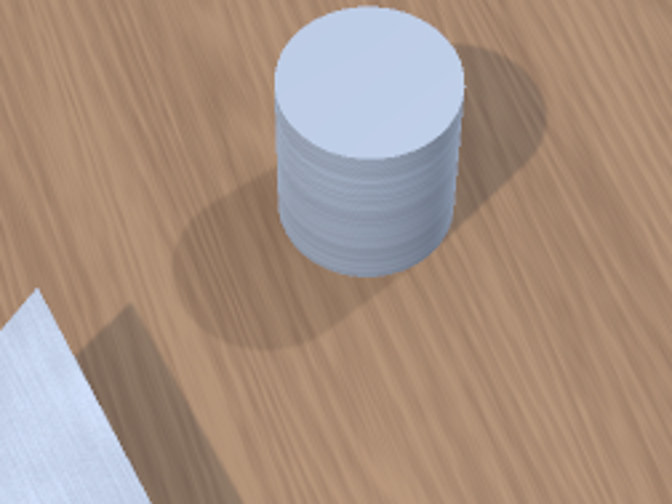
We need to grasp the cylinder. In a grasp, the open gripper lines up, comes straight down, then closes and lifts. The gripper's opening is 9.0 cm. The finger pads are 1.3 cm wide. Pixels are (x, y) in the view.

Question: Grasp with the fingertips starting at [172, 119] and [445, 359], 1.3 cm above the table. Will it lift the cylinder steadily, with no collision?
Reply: No.
